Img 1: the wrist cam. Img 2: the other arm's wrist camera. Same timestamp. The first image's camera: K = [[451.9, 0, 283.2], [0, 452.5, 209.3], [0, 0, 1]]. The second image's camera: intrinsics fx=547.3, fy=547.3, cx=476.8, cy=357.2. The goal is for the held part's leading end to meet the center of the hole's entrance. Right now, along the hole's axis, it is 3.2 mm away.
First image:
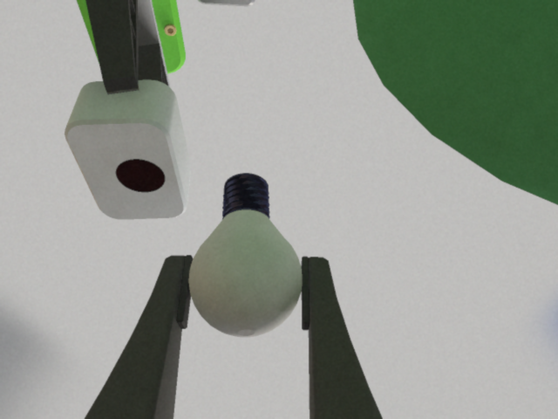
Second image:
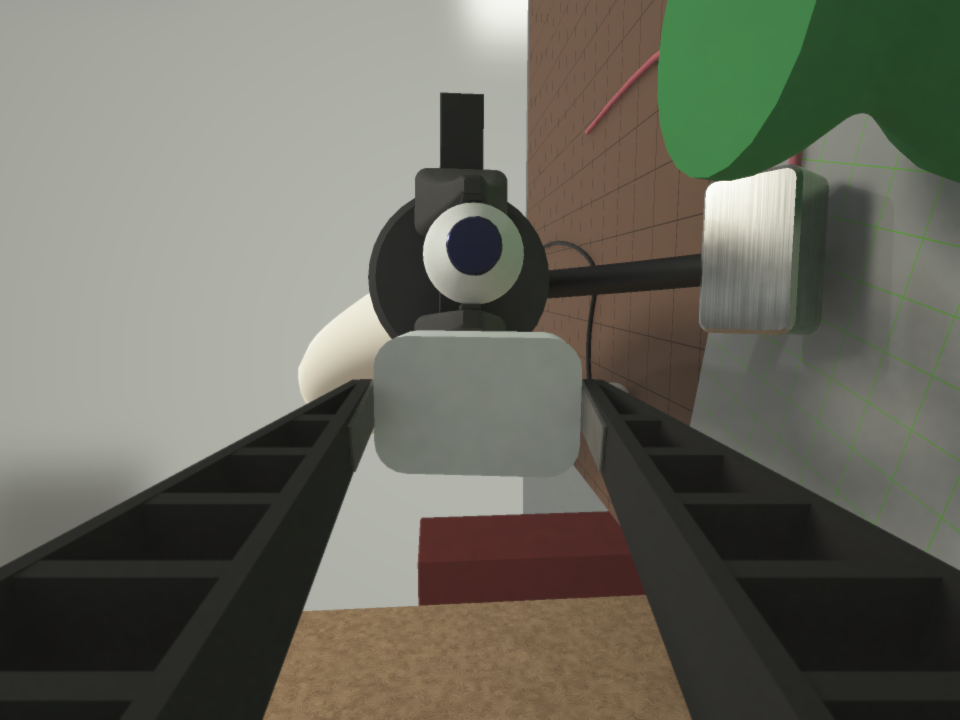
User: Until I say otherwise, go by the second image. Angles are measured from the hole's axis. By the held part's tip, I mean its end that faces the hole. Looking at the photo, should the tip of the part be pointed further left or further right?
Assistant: It should be pointed further left.
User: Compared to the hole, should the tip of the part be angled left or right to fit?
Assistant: Left.
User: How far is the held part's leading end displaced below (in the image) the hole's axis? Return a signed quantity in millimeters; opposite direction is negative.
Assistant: -27.4
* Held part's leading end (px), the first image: (246, 186)
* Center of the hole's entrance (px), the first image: (140, 176)
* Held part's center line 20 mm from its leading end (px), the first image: (246, 252)
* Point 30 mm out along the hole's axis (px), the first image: (120, 275)
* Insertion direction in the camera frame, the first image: [-0.05, -0.77, 0.64]
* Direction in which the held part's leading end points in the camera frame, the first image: [-0.05, -0.81, 0.59]
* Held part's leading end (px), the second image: (474, 244)
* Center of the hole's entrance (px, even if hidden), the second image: (480, 379)
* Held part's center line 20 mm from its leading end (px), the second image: (473, 252)
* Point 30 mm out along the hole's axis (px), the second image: (485, 361)
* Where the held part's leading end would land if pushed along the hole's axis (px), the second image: (473, 243)
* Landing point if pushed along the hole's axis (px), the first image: (246, 177)
